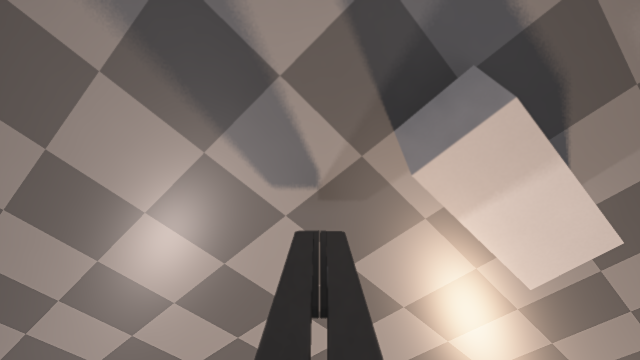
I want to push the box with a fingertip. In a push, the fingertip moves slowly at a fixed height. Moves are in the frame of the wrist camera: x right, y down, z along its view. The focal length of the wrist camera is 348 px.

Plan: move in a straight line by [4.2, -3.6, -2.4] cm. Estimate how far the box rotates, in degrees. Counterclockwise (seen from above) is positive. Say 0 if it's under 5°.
-40
